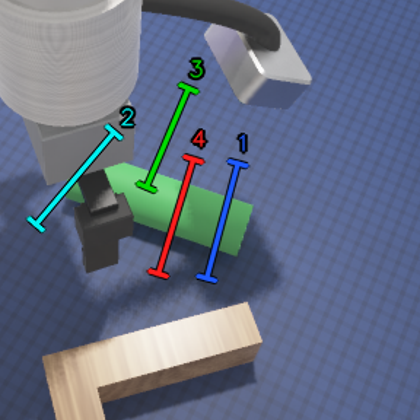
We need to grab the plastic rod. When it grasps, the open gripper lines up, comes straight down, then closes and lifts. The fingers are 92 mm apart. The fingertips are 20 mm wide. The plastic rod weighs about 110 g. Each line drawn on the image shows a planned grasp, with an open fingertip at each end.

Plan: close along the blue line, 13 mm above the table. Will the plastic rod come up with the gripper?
Yes.
